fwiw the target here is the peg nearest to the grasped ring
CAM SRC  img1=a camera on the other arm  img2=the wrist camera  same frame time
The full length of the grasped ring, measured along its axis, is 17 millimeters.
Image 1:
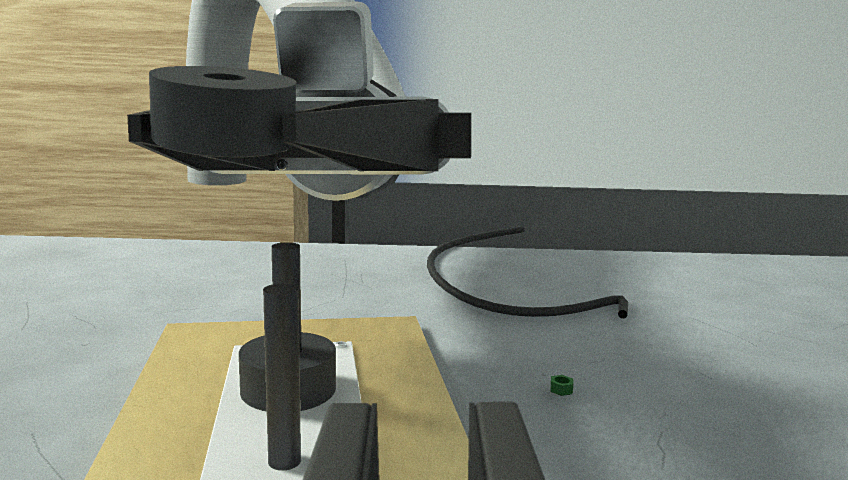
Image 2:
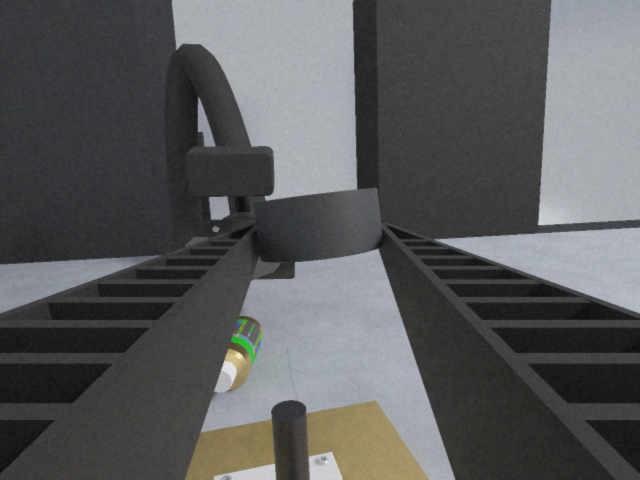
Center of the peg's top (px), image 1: (280, 288)
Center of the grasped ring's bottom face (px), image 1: (224, 139)
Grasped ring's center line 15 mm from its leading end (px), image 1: (224, 85)
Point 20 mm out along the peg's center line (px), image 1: (279, 225)
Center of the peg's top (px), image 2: (288, 410)
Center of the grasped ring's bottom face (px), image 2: (321, 252)
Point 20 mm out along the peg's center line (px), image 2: (285, 348)
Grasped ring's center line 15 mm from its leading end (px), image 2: (315, 203)
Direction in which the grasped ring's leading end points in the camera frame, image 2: [0.12, 0.99, 0.08]
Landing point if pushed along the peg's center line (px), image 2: (327, 389)
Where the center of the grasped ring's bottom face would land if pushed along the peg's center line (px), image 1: (231, 298)
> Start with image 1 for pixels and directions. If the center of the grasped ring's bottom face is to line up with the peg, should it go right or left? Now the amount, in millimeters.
Right, 15 mm
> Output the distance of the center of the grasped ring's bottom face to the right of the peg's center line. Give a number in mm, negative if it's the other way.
-15
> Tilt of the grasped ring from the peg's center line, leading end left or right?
Left
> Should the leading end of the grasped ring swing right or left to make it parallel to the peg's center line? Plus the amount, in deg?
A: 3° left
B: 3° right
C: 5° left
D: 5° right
B
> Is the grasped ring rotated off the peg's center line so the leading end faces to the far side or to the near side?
Far side
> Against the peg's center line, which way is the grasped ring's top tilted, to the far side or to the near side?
Near side
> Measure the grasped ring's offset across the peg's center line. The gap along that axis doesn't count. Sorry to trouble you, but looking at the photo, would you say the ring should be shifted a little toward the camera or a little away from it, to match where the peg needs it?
away
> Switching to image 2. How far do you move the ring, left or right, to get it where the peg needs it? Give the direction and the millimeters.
12 mm left
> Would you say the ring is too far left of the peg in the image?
No
